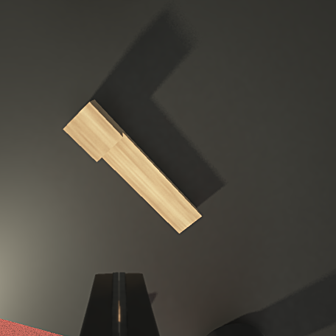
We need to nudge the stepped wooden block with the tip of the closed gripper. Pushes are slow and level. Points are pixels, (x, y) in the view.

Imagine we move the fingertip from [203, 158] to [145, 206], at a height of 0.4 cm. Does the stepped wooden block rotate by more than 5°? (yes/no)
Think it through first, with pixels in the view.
In the view, it goes mostly left.
The center of mass is at [130, 162].
The push's line passes below the center of mass.
Pushing left, below the center of mass, turns it clockwise.
Answer: yes
